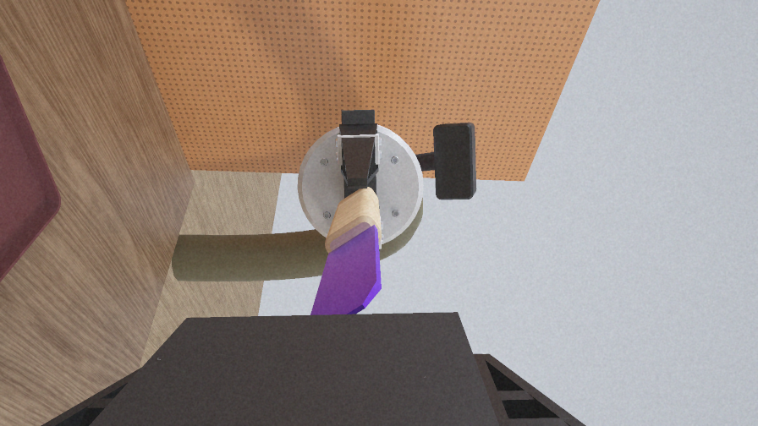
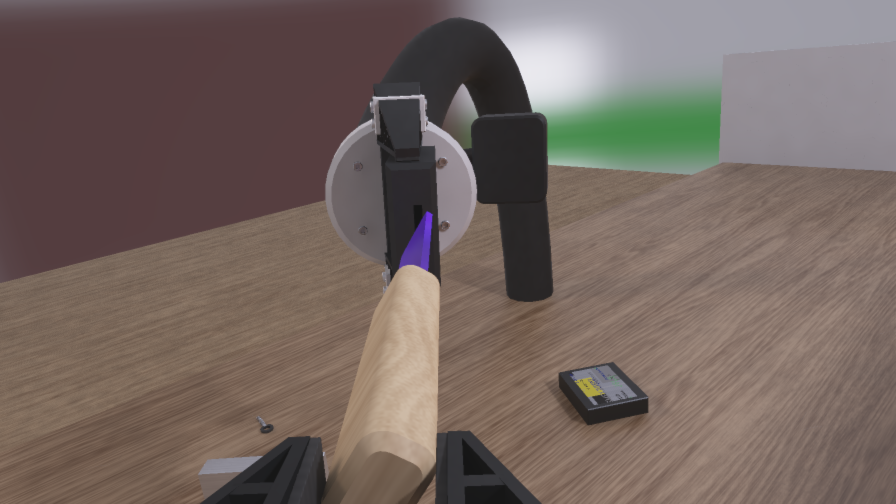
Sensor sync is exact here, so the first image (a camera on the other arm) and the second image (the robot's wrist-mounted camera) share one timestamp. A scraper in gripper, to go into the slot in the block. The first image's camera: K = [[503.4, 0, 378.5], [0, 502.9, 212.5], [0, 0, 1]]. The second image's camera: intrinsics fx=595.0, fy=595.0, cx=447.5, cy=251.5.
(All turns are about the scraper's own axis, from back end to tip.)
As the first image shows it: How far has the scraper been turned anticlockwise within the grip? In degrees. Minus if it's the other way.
31
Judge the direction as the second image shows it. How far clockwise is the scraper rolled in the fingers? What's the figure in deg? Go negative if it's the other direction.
31
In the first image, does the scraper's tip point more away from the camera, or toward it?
Toward
